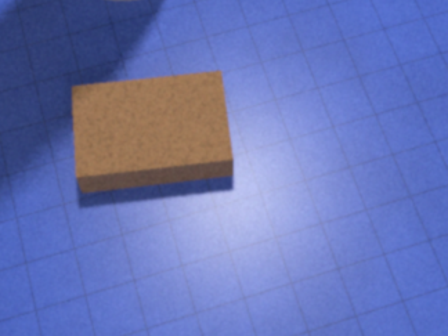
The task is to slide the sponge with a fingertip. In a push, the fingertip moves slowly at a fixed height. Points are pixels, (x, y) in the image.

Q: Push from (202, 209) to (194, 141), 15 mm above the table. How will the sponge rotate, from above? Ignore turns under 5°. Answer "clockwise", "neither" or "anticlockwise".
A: anticlockwise

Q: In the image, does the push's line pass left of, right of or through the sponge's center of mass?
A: Right of it

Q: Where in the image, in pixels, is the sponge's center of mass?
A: (152, 131)

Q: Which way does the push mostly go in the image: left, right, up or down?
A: up
